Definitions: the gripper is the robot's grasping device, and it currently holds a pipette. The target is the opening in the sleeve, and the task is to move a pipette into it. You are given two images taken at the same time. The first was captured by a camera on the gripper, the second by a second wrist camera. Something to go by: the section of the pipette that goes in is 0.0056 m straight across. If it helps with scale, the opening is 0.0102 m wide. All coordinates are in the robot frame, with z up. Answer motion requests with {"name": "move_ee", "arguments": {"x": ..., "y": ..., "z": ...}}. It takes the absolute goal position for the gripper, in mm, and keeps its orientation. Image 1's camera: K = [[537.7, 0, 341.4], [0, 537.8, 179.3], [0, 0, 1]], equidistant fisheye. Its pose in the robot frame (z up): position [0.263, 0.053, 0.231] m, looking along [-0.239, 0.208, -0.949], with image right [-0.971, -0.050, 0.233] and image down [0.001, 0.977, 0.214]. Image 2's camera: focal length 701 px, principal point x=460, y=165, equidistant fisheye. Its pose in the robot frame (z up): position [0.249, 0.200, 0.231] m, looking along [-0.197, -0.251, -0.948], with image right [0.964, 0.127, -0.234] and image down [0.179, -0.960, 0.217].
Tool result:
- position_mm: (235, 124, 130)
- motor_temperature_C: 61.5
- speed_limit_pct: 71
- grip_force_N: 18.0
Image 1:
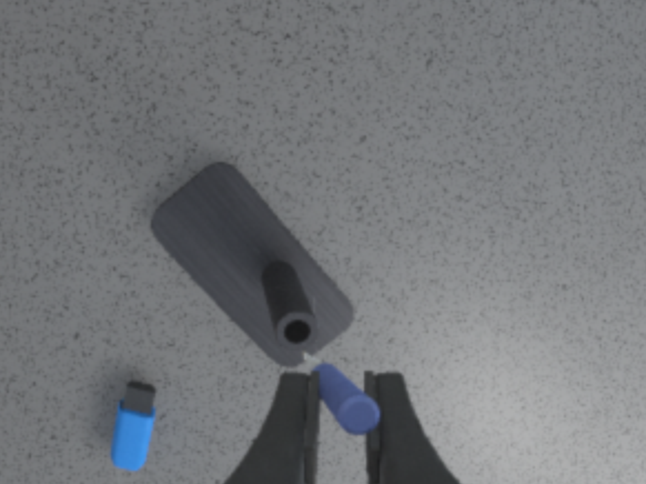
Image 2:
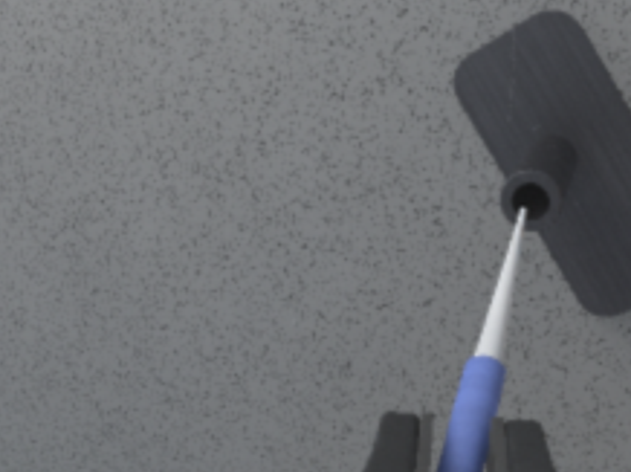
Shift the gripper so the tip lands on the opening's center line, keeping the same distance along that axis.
{"name": "move_ee", "arguments": {"x": 235, "y": 123, "z": 130}}
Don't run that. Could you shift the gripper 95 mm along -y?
{"name": "move_ee", "arguments": {"x": 235, "y": 29, "z": 130}}
